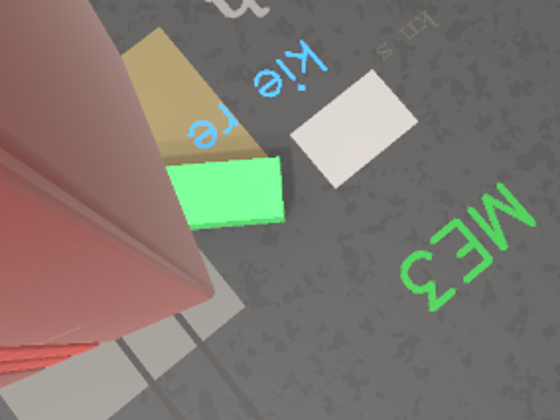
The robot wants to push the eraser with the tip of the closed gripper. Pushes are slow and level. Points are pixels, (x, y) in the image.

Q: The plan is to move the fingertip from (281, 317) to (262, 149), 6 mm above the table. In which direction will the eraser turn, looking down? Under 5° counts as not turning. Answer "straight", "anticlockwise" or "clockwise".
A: anticlockwise

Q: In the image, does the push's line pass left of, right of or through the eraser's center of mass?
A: Right of it

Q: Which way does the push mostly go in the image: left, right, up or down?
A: up
